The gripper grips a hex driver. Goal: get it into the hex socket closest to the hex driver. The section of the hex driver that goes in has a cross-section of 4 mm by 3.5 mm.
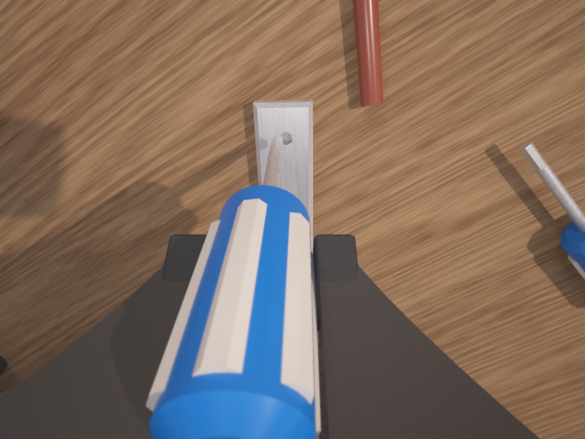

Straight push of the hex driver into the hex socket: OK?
No. Swing the hex driver's tail end 9 degrees up in the image, pivoting on its tip. Shift the hex driver 2.5 mm right and 0.7 mm down in the image. Then slide it straight in.
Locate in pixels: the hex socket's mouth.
[285, 138]
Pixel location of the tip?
[277, 141]
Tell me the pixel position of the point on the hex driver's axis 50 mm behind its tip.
[263, 237]
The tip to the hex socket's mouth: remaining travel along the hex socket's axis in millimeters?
Hard to tell from nearly end-on: roughly 4 to 17 mm. A look from the side would settle it.
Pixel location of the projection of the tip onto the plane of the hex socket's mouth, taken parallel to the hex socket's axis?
[278, 136]
